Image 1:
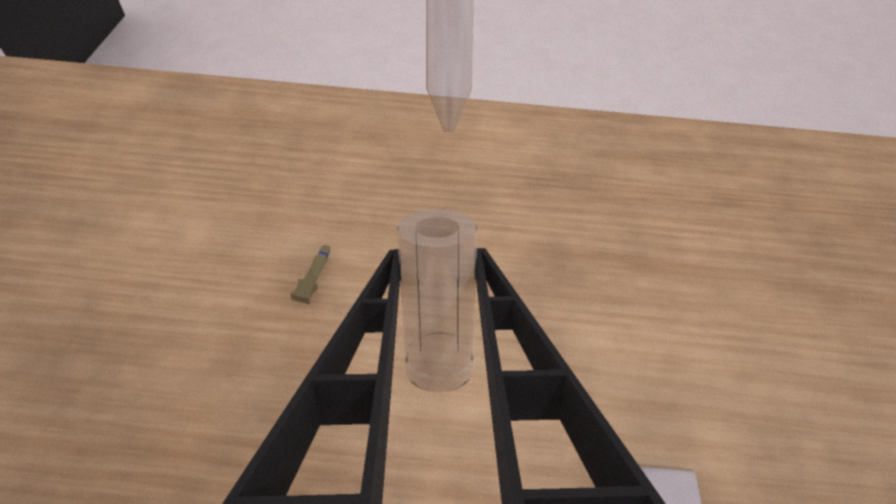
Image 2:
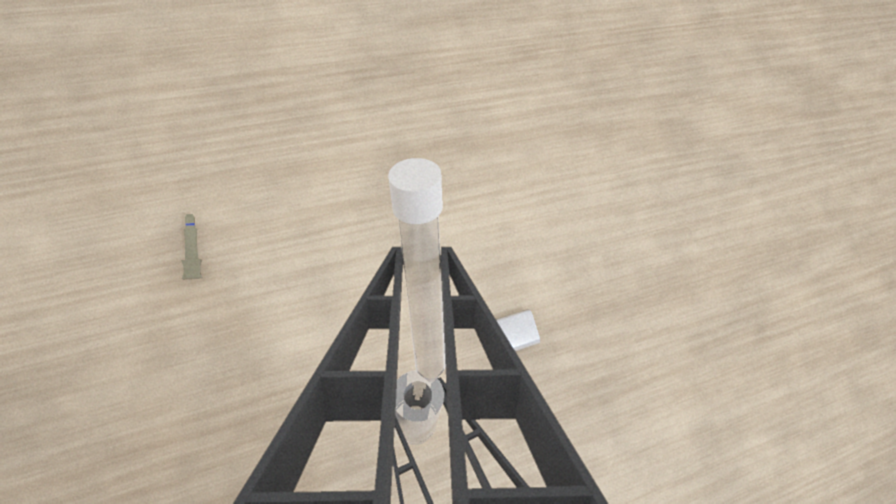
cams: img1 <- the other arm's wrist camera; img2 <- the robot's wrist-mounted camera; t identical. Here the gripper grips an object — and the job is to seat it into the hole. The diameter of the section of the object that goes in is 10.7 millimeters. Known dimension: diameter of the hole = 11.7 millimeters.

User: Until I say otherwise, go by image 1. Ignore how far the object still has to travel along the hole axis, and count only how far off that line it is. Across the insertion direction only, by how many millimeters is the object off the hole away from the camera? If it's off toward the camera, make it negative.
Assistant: -3 mm
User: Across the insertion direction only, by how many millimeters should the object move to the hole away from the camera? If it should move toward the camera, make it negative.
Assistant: +3 mm
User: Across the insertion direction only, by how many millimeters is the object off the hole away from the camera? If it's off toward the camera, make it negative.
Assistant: -3 mm
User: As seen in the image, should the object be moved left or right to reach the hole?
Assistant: Left
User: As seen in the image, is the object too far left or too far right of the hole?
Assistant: Too far right
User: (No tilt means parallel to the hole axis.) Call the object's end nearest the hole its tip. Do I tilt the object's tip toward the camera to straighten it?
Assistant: No.
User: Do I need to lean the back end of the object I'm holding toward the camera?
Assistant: Yes.
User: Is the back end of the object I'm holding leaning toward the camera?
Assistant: No.
